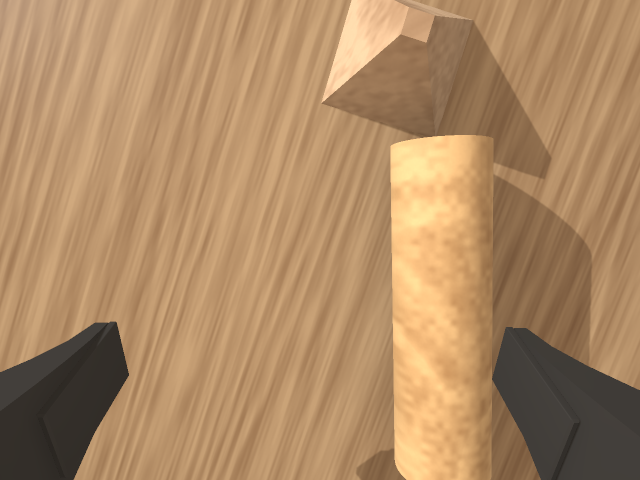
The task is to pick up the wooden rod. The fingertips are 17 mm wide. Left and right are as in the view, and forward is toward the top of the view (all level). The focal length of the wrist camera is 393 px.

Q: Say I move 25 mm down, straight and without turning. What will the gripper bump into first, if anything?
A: The wooden rod
